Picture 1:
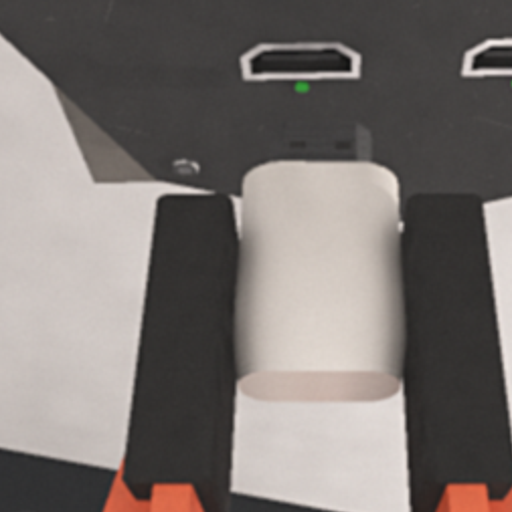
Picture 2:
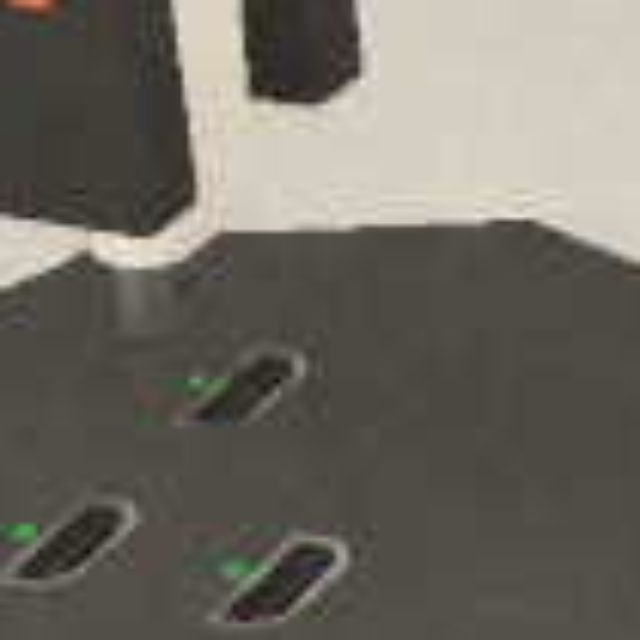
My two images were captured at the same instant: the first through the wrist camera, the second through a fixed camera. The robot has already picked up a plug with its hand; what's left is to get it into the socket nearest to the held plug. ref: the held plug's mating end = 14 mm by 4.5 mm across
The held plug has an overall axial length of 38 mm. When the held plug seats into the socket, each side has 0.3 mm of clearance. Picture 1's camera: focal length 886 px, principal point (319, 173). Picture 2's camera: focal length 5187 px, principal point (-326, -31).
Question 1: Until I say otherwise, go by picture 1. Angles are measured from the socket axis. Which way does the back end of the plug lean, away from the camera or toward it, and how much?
Toward the camera, 3 degrees.
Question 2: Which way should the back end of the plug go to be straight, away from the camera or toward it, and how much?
Away from the camera, 3 degrees.
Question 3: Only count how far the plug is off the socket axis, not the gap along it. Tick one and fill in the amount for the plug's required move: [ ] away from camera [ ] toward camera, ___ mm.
Toward camera, 4.2 mm
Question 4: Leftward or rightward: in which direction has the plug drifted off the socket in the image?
Rightward
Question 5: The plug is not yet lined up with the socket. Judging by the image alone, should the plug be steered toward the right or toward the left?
Toward the left
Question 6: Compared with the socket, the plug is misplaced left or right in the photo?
Right
